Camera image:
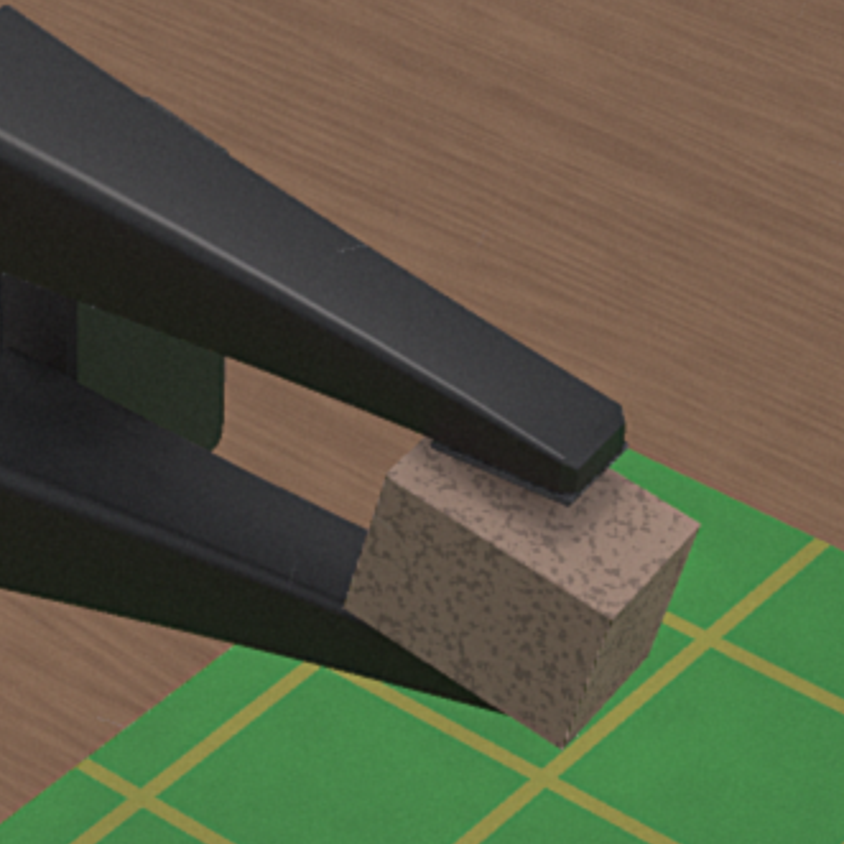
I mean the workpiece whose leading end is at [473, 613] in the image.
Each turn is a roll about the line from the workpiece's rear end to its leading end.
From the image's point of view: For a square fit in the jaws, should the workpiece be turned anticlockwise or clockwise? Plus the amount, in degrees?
12 degrees anticlockwise
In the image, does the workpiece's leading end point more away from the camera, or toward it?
Toward
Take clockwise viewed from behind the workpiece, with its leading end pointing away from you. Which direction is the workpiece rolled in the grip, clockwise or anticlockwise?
Anticlockwise
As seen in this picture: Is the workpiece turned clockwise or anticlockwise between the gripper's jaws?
Clockwise
